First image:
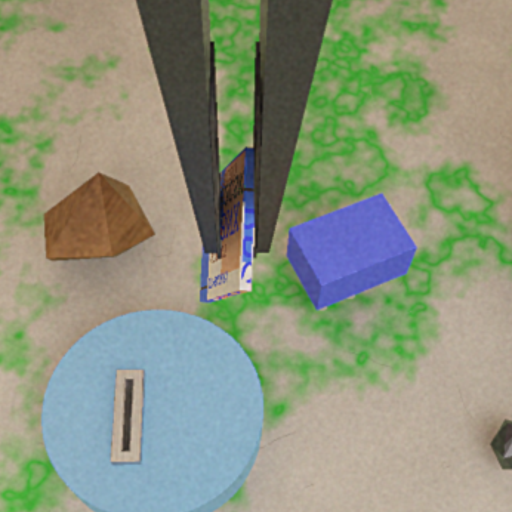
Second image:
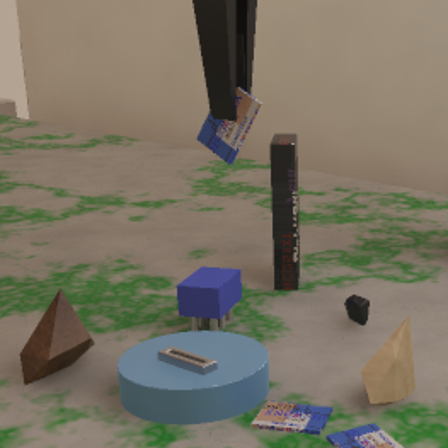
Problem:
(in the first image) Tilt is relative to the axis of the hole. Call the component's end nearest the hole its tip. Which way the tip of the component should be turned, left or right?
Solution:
It should be turned to the right.
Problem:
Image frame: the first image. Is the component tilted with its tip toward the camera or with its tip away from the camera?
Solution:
It's tilted 27.1° with its tip away from the camera.
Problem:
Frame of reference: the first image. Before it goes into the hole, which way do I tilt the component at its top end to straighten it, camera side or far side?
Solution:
Far side
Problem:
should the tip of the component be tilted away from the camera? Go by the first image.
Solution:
no
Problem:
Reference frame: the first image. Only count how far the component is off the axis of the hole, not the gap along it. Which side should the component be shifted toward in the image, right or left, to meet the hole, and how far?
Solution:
Left, 29.4 mm
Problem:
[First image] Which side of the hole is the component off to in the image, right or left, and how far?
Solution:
Right, 29.4 mm
